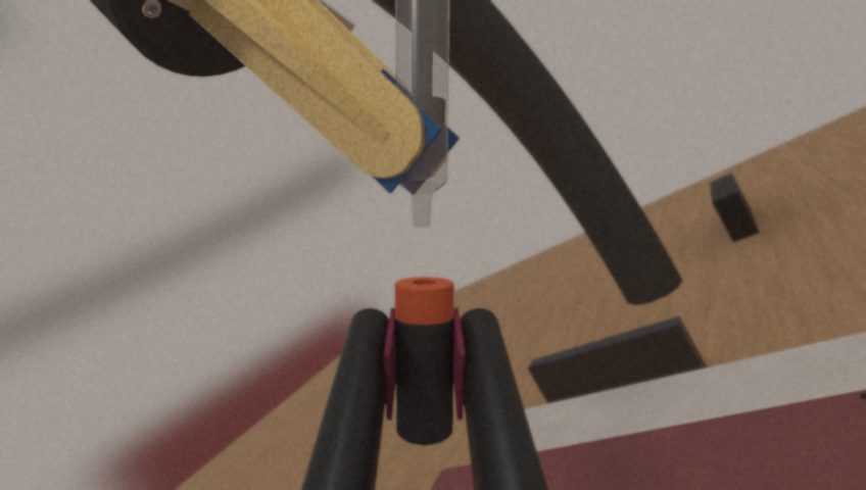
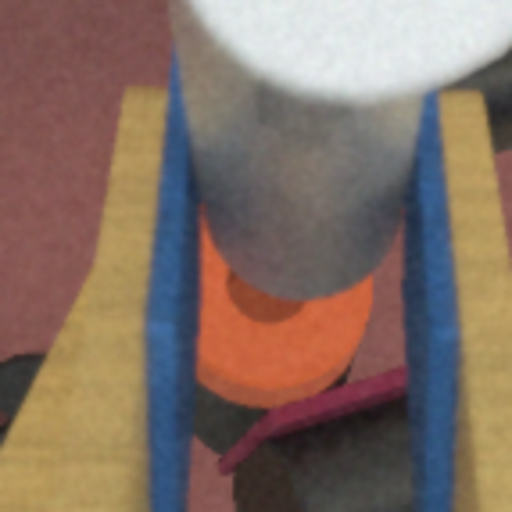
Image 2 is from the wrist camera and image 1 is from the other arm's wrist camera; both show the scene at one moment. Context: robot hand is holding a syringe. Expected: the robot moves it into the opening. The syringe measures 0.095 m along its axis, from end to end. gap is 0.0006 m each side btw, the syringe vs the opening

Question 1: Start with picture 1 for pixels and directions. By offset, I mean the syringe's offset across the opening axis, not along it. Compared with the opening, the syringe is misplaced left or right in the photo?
Left
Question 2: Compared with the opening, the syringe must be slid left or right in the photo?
Right
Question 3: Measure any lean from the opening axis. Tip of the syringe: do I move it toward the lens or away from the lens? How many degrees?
Away from the lens, 2°
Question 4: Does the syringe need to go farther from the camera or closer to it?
Farther from the camera, by 1.8 mm.
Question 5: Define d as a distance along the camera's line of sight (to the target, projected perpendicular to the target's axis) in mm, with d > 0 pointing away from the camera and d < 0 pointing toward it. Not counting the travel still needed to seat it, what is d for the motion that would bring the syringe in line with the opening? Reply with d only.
1.8
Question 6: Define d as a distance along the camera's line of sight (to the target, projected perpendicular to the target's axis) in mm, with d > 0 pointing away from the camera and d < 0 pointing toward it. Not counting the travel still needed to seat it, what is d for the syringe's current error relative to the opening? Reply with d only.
-1.8
